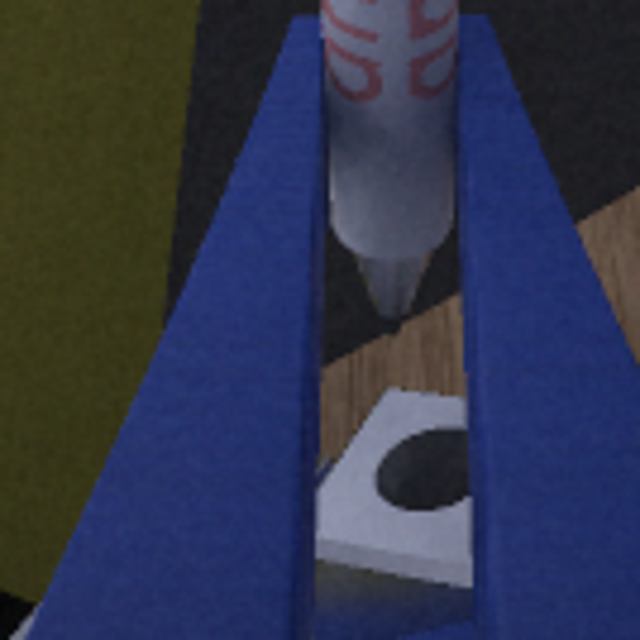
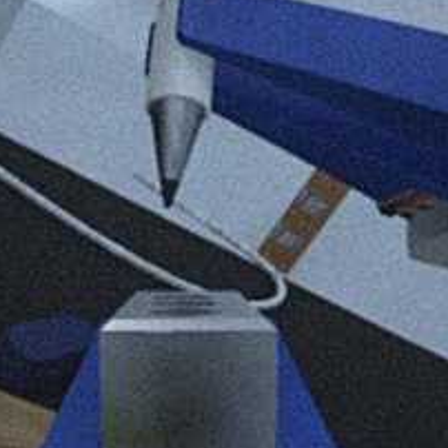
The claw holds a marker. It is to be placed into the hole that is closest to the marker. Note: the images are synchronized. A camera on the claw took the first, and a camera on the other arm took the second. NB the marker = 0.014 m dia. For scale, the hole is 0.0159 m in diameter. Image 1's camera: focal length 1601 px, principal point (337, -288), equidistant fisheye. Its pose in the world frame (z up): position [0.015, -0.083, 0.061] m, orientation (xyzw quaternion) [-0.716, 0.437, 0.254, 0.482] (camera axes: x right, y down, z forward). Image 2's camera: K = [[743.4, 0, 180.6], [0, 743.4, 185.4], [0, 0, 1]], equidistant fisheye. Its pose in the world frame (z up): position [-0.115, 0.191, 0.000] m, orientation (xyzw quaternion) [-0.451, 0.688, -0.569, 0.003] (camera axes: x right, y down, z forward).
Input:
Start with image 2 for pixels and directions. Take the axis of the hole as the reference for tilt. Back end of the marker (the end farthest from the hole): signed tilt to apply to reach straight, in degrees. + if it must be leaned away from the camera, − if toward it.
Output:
-19°
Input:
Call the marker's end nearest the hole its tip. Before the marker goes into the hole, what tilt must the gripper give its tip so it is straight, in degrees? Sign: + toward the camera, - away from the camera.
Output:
-19°
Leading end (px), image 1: (392, 332)
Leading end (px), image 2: (167, 207)
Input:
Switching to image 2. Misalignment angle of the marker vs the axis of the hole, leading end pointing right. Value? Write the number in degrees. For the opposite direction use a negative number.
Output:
-5
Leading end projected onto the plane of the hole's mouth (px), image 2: (167, 312)
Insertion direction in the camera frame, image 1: [0.27, 0.92, 0.27]
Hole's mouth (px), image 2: (184, 311)
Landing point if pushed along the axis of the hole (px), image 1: (433, 449)
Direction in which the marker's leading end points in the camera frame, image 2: [-0.09, 0.92, -0.39]
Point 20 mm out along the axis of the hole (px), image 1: (394, 358)
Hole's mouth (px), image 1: (433, 468)
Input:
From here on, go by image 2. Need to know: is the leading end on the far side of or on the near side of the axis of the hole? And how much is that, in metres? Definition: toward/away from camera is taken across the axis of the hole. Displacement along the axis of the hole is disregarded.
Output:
Near side, 0.0016 m
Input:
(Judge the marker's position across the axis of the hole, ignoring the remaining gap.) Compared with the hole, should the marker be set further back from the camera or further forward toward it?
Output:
Further back
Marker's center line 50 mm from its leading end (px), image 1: (390, 37)
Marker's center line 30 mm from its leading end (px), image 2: (180, 79)
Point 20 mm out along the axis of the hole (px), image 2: (184, 213)
